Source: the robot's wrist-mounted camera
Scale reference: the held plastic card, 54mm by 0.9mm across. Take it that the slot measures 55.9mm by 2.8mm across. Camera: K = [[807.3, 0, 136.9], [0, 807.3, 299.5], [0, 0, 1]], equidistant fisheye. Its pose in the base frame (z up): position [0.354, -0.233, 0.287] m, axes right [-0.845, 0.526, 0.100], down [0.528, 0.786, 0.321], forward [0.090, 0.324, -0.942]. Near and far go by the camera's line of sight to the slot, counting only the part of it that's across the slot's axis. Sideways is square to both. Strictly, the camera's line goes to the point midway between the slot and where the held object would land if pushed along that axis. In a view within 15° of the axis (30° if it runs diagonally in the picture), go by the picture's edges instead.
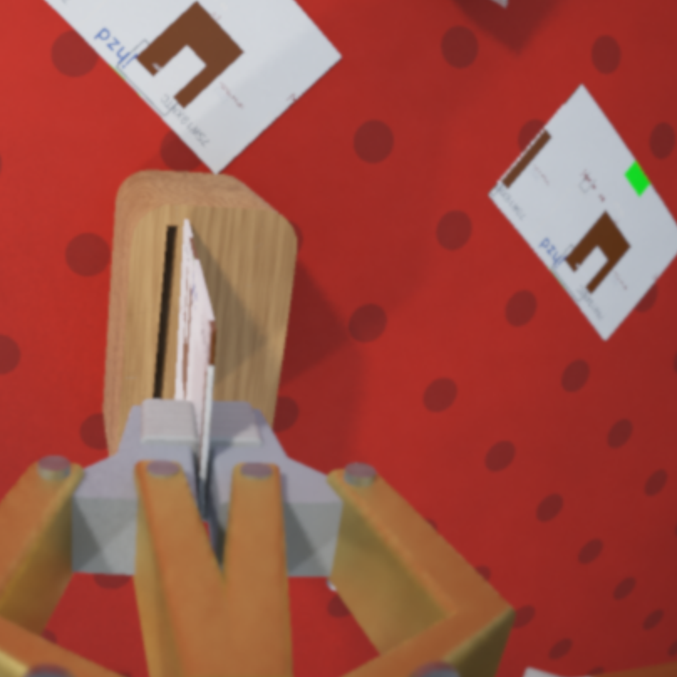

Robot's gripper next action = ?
Swing the held plastic card's tail end 5° right and 5° away from the camera, pivoting on its tip. Shift the held plastic card 0.005 m left and 0.001 m away from the camera. Then push it straight in.

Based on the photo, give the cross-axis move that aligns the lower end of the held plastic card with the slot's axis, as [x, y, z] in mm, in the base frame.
[4.9, 0.2, 0.0]

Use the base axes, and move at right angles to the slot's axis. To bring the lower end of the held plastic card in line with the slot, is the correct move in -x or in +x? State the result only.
+x

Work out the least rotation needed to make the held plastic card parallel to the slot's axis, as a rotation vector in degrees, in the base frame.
[-6, -4, 0]

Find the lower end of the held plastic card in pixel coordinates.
(180, 324)

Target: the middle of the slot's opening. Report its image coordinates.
(163, 332)

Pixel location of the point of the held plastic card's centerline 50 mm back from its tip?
(190, 404)

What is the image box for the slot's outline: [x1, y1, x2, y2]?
[149, 224, 178, 429]

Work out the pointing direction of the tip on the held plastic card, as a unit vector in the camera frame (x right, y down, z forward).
[0.01, -0.28, 0.96]

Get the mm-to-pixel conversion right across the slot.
3.9

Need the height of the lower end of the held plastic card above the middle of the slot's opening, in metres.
0.002 m

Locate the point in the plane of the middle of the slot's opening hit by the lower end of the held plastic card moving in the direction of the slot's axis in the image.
(179, 321)

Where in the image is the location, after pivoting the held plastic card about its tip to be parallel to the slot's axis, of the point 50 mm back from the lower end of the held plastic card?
(219, 414)

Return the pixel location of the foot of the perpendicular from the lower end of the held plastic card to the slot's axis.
(164, 335)

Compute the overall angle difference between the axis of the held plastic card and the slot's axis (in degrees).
7°
